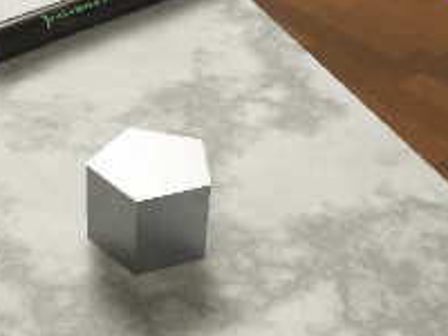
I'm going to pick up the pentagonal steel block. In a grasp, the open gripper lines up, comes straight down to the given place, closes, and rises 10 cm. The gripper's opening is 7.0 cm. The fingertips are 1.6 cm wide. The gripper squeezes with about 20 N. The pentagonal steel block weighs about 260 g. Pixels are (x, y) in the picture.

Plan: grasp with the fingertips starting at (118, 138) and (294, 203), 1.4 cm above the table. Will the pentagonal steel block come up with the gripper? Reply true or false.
false
